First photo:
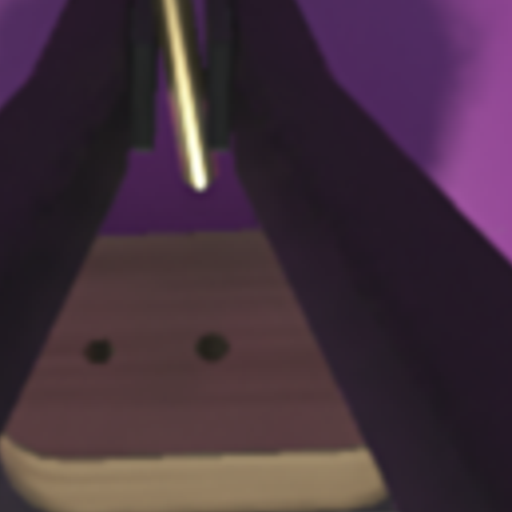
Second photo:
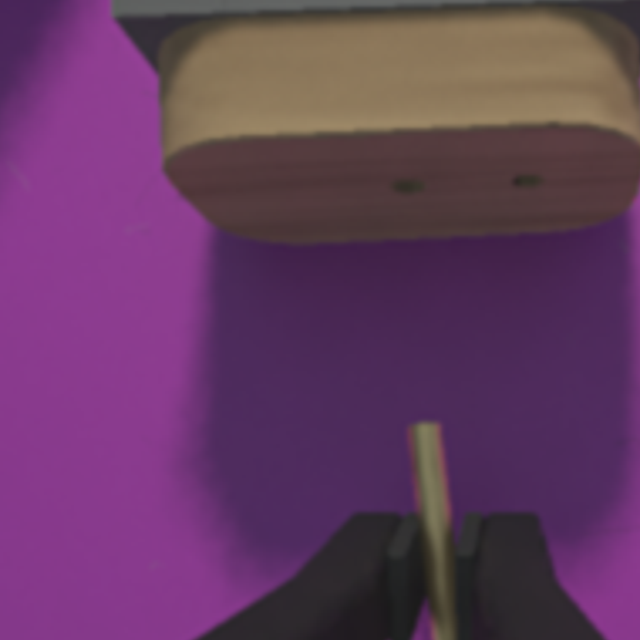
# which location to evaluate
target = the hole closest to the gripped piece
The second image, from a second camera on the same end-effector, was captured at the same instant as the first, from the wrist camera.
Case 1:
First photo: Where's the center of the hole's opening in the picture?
(212, 347)

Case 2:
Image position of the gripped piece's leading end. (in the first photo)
(200, 173)

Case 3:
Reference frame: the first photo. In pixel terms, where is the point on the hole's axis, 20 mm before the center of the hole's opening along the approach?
(204, 246)

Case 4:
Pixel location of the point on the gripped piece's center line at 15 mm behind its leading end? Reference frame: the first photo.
(185, 78)

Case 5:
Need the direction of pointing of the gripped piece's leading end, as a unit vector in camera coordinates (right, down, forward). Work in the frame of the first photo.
[0.12, 0.75, 0.65]

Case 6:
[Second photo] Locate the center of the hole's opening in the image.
(408, 186)

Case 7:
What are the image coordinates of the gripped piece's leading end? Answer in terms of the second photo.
(423, 425)

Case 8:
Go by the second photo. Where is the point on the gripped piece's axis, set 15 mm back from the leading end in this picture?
(437, 542)

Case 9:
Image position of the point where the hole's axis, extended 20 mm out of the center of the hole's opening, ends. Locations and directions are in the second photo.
(417, 343)

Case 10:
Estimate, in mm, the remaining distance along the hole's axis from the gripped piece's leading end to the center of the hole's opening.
29.9 mm

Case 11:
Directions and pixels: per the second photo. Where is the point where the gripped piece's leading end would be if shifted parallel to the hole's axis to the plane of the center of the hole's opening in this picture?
(410, 194)

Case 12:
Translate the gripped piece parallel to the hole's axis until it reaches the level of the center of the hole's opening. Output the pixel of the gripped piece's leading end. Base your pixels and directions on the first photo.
(212, 330)

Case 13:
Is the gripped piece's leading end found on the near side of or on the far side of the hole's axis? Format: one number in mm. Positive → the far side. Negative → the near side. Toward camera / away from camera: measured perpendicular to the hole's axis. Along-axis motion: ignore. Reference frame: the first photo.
2.7

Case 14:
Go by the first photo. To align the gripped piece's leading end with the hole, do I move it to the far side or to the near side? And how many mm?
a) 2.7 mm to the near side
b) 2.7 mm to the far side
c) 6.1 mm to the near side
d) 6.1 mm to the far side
a

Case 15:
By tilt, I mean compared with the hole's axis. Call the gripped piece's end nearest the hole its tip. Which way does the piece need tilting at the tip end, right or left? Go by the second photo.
Right
